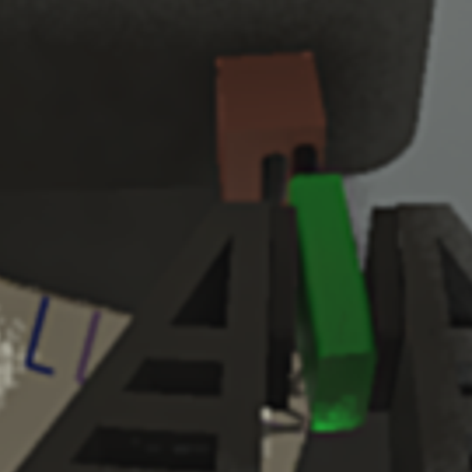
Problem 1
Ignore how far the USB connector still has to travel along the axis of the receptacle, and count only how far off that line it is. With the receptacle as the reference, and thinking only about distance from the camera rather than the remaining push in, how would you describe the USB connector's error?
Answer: Closer to the camera than the target
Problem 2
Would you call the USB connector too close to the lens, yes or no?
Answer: Yes
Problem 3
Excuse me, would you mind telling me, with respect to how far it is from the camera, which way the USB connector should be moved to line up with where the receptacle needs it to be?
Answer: Farther from the camera
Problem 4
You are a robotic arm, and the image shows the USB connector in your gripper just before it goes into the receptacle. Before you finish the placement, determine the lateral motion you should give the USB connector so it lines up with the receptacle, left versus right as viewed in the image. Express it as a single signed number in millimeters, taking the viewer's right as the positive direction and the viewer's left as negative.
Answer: -3.2 mm
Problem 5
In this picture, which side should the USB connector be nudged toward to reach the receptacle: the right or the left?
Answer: It should be nudged toward the left.
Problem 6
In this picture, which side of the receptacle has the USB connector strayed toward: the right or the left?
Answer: It has strayed toward the right.
